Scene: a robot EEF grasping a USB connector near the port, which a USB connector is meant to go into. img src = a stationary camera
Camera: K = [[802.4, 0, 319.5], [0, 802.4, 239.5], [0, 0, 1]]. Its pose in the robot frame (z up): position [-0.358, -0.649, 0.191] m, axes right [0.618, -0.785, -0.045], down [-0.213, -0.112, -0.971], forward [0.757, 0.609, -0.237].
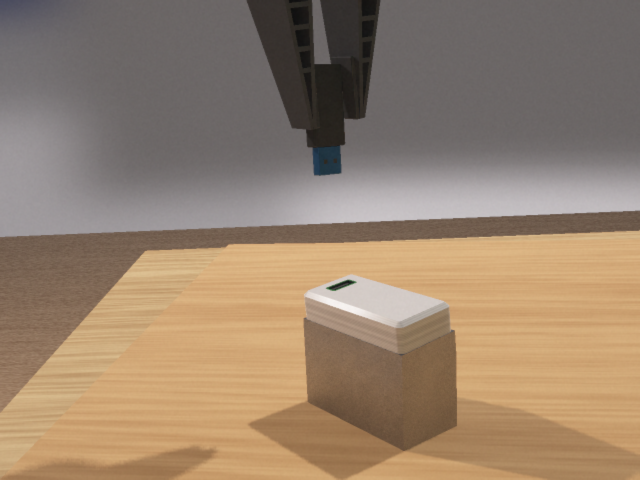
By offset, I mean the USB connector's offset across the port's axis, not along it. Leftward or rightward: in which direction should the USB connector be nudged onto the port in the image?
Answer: Rightward
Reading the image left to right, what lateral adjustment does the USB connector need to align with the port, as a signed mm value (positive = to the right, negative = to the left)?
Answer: +1 mm
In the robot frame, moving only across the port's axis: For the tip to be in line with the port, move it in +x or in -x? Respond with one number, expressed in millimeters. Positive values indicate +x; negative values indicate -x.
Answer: 3
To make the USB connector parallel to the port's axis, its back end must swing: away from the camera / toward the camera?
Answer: Toward
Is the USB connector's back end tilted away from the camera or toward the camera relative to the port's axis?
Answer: Away
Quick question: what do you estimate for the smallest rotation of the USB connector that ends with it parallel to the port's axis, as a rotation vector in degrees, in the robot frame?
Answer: [3, -8, 0]
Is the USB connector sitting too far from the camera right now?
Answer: No
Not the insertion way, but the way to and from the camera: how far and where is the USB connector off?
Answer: 4 mm too close to the camera
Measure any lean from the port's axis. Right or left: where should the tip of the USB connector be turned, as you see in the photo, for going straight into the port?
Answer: right
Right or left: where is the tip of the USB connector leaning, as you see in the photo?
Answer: left
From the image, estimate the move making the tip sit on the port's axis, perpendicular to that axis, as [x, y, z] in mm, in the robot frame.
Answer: [3.3, 1.6, 0.2]
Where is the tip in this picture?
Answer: (327, 174)
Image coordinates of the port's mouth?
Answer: (341, 285)
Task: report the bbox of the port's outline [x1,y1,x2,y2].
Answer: [326, 280, 355, 290]
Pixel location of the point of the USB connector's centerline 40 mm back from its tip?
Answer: (322, 79)
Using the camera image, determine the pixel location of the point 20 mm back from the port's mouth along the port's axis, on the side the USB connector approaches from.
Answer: (336, 242)
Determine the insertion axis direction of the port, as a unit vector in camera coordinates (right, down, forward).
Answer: [0.11, 0.95, 0.28]
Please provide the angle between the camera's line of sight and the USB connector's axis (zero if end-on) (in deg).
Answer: 86°
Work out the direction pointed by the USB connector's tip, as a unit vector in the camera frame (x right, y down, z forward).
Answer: [0.05, 0.99, 0.14]
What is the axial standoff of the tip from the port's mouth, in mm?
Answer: 52 mm
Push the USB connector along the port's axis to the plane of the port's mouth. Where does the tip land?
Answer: (339, 288)
